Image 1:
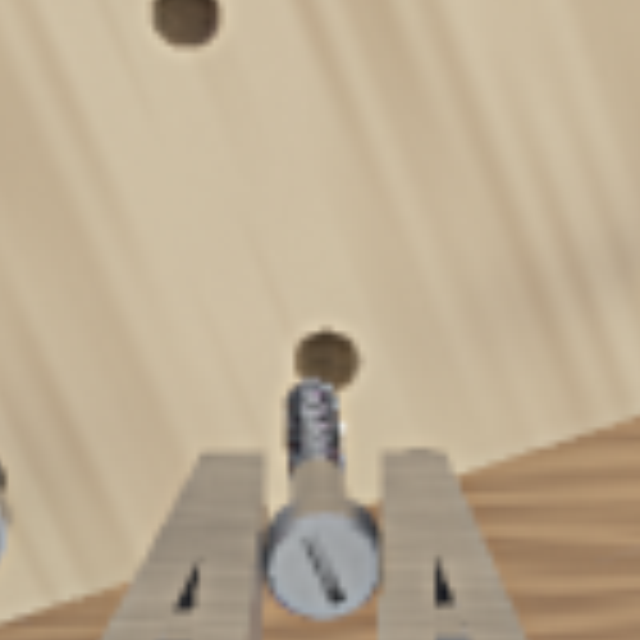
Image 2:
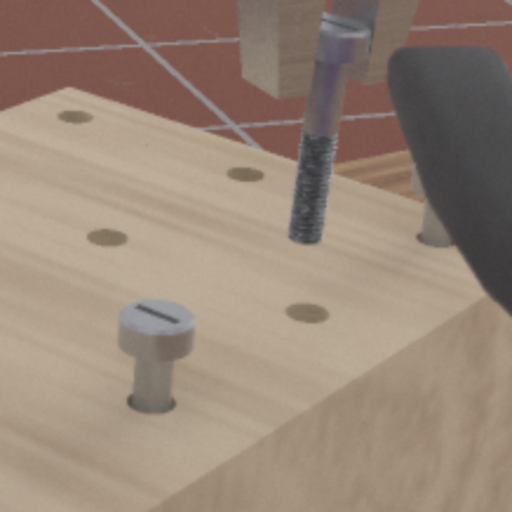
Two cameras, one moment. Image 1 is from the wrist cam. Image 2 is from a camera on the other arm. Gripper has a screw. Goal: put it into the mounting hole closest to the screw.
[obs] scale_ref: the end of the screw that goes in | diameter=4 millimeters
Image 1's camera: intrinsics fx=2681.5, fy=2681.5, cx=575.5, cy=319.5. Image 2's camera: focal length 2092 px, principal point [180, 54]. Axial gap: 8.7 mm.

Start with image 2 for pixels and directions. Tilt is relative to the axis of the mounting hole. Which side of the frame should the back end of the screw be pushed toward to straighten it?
Left

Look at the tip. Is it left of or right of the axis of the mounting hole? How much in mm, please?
1.1 mm left

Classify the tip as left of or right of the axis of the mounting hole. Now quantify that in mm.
1.1 mm left
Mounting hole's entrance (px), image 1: [326, 361]
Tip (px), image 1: [311, 404]
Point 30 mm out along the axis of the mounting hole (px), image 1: [316, 555]
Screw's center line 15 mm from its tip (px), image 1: [319, 500]
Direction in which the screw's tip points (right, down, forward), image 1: [-0.12, -0.40, 0.91]
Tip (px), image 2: [304, 239]
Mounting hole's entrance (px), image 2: [307, 313]
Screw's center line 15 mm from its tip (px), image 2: [323, 108]
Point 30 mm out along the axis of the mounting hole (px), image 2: [332, 54]
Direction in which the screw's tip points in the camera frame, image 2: [-0.12, 0.95, 0.29]
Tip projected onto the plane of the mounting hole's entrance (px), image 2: [297, 312]
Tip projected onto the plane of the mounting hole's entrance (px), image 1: [314, 353]
